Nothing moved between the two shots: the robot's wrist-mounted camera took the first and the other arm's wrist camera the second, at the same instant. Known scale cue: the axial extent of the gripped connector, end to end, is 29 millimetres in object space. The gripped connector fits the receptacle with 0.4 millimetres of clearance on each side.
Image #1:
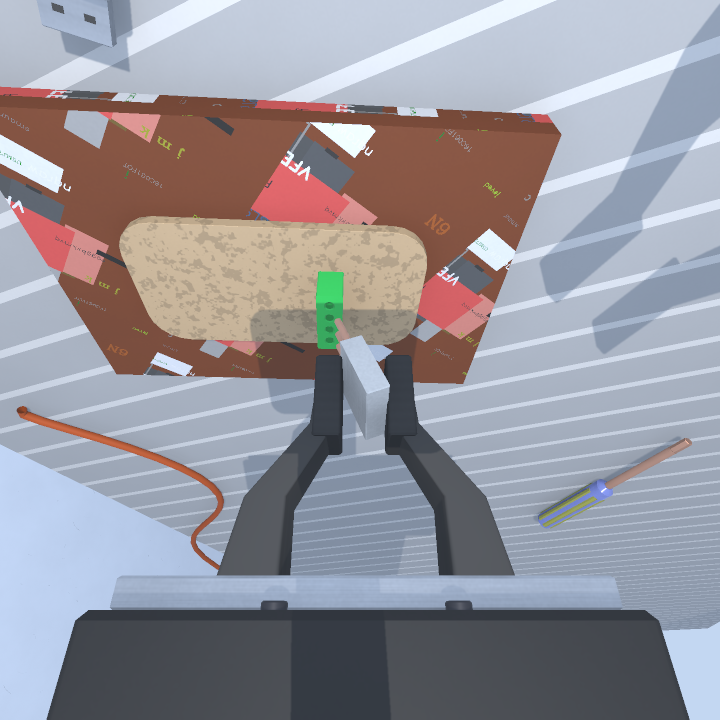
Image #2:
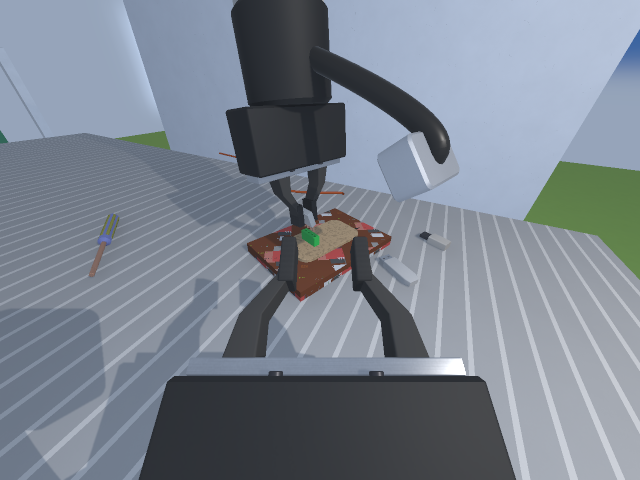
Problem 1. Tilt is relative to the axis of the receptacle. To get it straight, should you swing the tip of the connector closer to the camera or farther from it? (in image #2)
closer
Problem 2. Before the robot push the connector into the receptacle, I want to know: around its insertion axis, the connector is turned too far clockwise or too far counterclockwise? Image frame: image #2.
Too far counterclockwise
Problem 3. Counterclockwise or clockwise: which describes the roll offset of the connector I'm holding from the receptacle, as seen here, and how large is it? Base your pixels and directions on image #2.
Counterclockwise, 2.6°.
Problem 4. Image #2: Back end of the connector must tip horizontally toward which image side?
Right
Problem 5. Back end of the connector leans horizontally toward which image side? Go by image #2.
Left
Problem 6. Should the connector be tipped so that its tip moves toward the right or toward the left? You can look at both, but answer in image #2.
Its tip should move toward the left.
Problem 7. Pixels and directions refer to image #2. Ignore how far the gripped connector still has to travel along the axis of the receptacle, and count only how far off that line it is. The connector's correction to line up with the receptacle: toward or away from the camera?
Away
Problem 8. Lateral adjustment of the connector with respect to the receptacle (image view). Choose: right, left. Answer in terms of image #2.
Right
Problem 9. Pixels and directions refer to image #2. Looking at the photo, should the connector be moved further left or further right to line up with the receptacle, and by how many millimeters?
Further right, 1.0 mm
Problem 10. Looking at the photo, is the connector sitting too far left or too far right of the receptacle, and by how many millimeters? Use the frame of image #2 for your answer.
Too far left, 1.0 mm
